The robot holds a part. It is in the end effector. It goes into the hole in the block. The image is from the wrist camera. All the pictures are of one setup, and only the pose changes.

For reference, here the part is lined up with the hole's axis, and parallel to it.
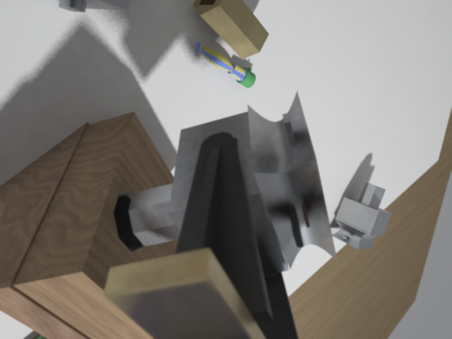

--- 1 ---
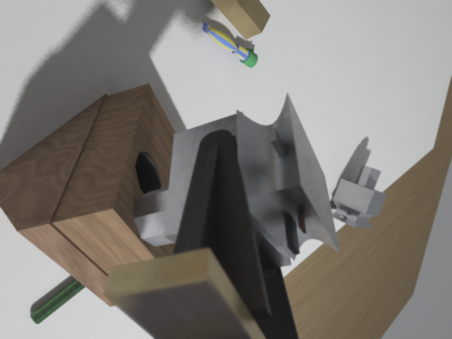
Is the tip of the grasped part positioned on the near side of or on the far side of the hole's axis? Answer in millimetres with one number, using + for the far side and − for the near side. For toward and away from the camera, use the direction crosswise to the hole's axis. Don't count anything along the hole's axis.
-13.2
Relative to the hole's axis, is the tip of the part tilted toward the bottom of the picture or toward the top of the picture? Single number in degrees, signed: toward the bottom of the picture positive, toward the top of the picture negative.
1
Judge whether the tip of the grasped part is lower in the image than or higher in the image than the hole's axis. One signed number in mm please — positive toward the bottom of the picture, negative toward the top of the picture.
19.3
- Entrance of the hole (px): (149, 176)
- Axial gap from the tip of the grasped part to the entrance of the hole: 1.9 mm

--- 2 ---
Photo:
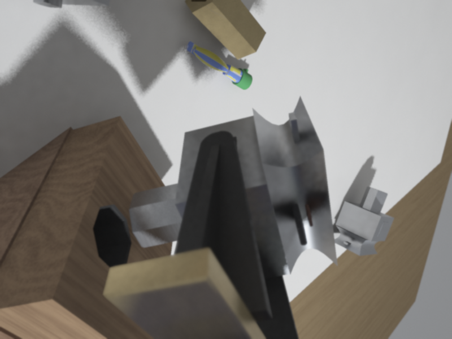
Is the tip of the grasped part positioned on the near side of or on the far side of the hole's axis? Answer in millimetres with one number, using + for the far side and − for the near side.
10.8
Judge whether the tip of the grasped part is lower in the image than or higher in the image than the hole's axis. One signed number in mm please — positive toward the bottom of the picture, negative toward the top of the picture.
-4.0
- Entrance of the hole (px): (113, 236)
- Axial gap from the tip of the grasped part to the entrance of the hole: 7.5 mm

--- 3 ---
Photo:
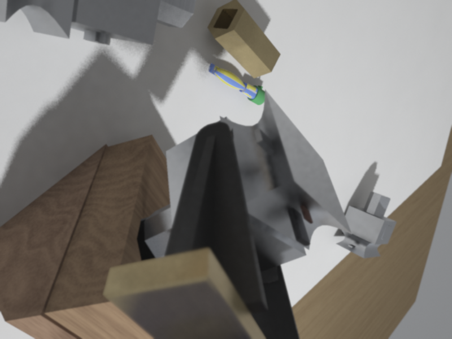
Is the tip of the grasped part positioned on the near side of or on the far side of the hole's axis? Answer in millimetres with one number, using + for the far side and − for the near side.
3.5
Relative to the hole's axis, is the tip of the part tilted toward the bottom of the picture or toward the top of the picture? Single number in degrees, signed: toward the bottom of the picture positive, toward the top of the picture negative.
11
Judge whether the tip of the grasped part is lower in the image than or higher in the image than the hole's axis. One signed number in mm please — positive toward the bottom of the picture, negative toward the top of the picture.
-2.4
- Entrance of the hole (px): (152, 245)
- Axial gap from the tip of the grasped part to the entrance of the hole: 3.4 mm

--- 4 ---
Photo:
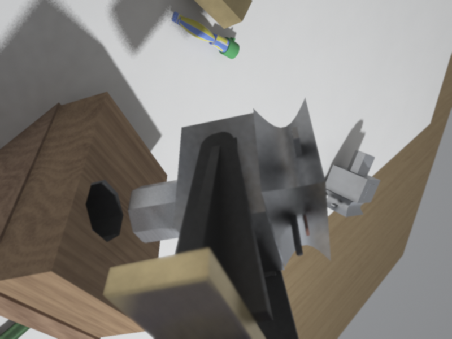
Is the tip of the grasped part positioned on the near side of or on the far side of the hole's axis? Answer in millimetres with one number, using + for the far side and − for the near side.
5.3
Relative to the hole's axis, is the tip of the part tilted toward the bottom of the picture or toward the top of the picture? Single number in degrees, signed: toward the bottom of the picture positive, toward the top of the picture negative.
-3
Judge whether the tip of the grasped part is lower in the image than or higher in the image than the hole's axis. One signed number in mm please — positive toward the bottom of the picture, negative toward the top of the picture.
4.8
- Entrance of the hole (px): (106, 210)
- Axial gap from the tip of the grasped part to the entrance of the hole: 12.5 mm

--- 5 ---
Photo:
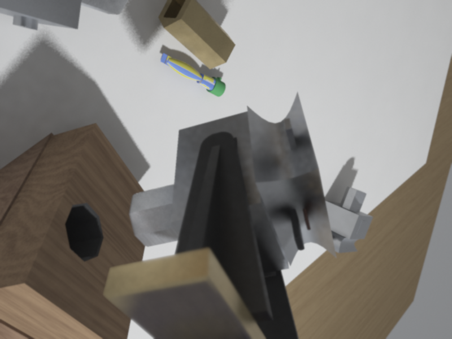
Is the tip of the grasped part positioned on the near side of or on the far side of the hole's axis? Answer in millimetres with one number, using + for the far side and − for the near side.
0.0
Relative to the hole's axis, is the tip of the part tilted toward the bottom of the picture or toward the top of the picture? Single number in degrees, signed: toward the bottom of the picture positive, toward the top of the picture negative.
0
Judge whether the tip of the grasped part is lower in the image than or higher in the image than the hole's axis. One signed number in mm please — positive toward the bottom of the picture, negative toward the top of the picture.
0.2
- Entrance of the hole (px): (85, 231)
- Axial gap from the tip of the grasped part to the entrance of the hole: 28.1 mm

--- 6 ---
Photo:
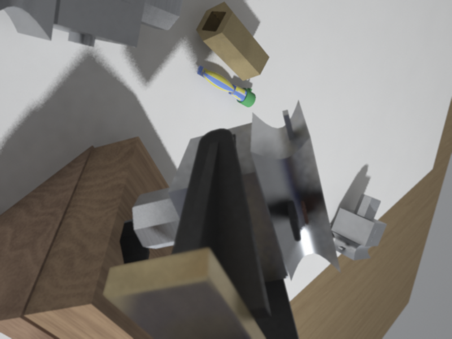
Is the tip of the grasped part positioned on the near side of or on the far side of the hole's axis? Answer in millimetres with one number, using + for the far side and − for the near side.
-3.8
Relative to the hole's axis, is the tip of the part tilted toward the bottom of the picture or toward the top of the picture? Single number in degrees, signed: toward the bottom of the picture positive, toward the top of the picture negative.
0
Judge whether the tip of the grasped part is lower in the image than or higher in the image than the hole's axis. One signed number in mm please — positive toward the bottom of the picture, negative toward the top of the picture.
-9.7
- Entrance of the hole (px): (135, 247)
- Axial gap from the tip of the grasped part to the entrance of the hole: 8.6 mm

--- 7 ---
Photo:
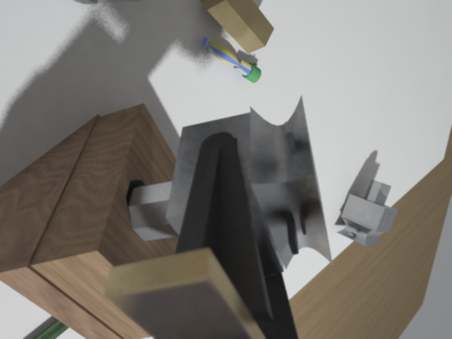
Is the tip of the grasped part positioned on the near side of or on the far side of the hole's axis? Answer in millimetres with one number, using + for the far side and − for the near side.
-2.5
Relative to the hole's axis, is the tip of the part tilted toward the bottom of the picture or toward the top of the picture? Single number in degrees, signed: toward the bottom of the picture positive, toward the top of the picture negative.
-4
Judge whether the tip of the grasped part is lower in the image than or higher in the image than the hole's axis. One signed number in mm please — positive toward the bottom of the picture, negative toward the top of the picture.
2.5
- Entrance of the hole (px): (142, 207)
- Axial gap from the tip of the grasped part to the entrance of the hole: 1.0 mm
